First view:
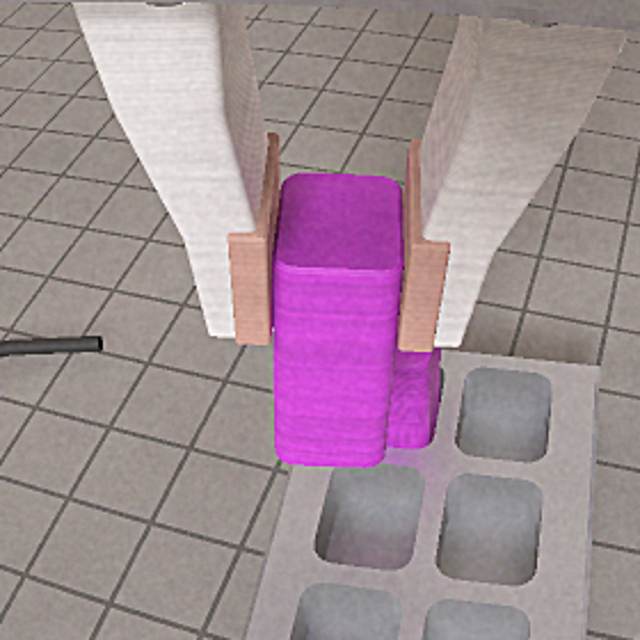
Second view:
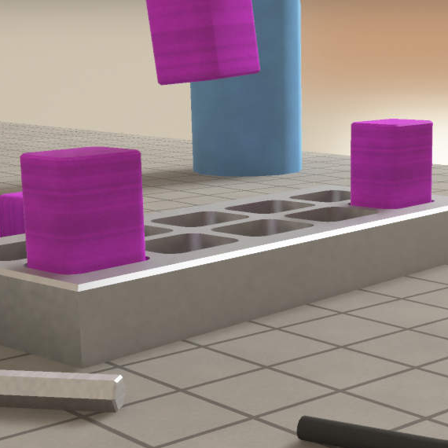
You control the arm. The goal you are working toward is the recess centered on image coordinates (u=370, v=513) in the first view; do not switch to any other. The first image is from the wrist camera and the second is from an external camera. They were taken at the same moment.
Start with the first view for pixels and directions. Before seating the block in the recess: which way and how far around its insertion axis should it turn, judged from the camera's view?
clockwise 10°
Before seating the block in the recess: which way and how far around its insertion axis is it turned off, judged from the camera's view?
counterclockwise 10°
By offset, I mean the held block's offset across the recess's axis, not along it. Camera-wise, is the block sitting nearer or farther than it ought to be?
nearer
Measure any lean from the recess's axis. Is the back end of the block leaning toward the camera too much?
No
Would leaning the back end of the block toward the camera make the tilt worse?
No
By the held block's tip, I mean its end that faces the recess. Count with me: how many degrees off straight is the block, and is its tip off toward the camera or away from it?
3 degrees, toward the camera.
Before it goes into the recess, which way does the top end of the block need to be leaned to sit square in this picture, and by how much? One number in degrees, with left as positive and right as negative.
6°
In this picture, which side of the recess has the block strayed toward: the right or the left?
It has strayed toward the left.
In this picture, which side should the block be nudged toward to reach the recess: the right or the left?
It should be nudged toward the right.
